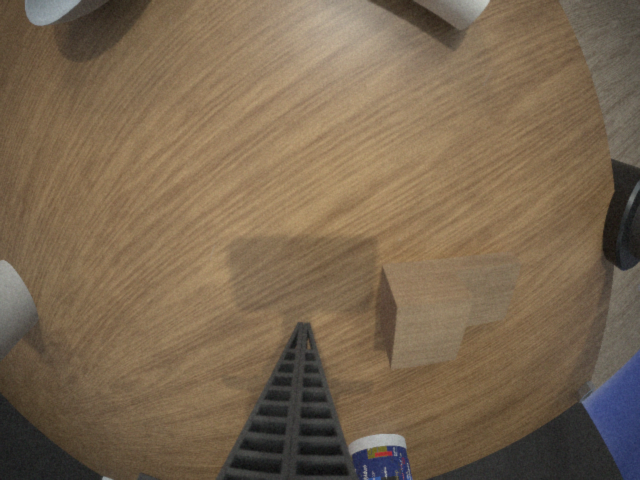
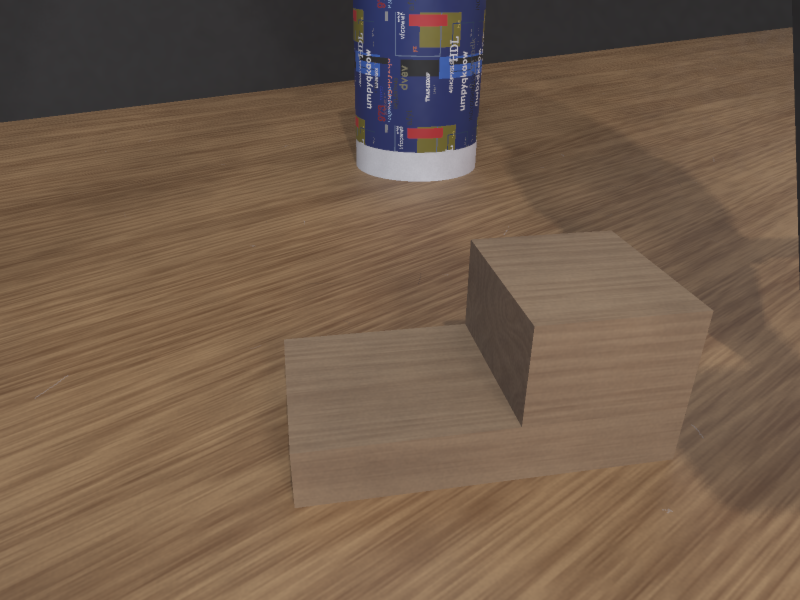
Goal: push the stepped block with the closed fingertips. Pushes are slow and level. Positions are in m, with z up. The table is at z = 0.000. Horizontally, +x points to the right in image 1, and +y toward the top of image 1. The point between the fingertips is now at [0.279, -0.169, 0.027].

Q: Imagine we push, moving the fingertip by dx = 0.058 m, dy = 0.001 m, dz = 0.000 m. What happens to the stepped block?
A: It slides along with almost no turn.

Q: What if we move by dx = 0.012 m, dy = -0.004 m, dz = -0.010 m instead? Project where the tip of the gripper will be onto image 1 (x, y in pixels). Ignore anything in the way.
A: [327, 319]

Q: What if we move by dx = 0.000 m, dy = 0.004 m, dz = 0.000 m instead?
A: [303, 319]
